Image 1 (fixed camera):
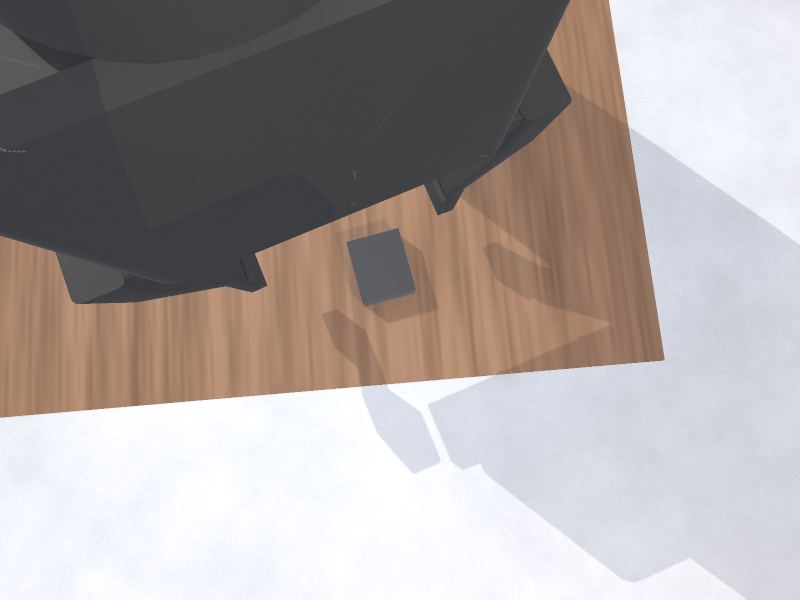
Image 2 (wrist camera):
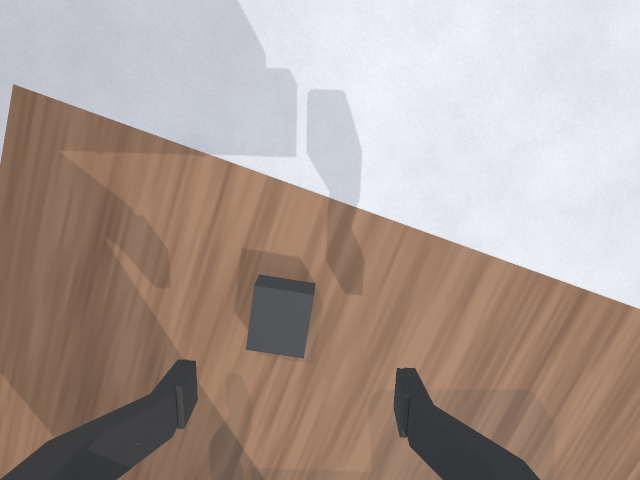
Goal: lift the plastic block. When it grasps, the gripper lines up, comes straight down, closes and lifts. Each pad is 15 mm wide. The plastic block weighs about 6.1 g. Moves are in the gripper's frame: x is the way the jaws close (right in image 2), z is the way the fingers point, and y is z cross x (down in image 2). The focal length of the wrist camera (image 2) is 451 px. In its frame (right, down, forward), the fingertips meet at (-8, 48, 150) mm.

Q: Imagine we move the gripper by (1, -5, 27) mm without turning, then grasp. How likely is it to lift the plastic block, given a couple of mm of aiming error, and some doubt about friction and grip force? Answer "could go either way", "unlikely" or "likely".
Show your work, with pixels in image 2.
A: Open fingertips: (218, 330) and (388, 336)
Their height above the table: 5 mm
Way in: clear.
The fingers overlap it by 7 mm from their tips.
Width at the pads: 22 mm
Once gripped, the pads press on it head-on.
Weight: about 6.1 g
Center of mass: (281, 316), 8 mm horizontally from the middle of where it's gripped
The pads can hold that.
Answer: likely

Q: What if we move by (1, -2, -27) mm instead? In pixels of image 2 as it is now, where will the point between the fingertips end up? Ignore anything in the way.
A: (291, 435)

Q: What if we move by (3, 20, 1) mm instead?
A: (304, 433)

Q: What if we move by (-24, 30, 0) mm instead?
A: (226, 455)

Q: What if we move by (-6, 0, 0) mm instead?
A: (277, 383)

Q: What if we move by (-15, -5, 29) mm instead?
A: (264, 328)
